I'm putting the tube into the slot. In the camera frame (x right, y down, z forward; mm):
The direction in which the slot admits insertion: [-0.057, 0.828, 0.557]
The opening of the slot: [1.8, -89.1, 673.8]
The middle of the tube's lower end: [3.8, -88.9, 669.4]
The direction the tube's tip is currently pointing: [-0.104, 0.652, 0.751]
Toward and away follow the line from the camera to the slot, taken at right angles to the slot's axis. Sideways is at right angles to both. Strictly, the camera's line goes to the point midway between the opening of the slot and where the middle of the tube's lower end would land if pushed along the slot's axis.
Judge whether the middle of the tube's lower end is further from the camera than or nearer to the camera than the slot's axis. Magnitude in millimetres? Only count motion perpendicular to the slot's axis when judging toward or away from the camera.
Nearer, 3.7 mm
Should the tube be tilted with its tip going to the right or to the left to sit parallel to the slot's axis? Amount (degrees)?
Right, 3°
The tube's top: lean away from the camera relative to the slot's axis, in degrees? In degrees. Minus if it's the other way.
-15
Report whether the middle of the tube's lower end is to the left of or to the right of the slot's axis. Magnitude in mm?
Right, 2.0 mm
